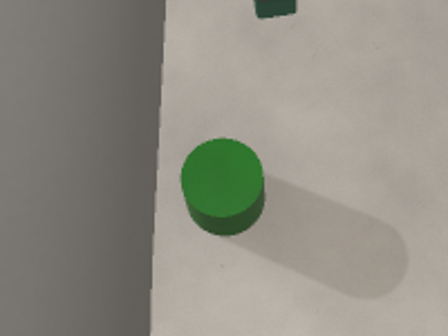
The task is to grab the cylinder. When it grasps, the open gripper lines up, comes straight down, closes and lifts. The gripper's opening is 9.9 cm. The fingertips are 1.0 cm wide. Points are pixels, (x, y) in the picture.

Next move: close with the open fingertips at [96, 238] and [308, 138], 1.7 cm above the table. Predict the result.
It's held firmly, and lifts cleanly.
